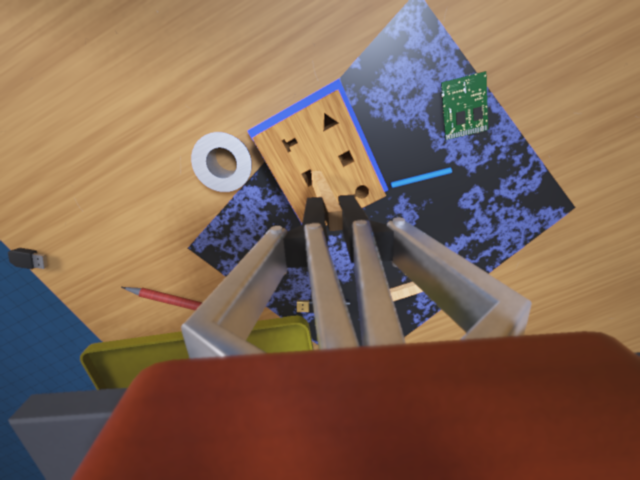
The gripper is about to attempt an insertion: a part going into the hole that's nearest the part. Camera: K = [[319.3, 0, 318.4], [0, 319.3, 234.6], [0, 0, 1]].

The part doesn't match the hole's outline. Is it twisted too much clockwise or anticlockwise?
clockwise
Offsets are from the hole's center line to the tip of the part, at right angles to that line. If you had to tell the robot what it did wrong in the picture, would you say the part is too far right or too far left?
I'd say it's too far right.
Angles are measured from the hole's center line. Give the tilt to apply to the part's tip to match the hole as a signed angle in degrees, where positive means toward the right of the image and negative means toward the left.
+5°
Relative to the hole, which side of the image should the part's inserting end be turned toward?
Right
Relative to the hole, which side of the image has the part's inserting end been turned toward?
Left
